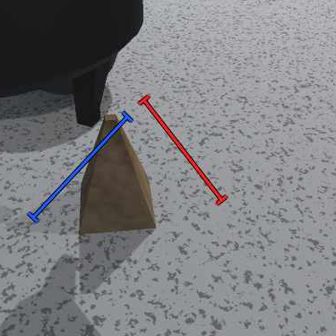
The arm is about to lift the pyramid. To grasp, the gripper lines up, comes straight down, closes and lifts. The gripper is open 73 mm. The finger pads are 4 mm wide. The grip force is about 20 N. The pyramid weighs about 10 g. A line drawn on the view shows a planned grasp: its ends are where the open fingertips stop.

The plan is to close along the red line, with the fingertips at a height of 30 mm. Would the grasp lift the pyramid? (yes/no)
no
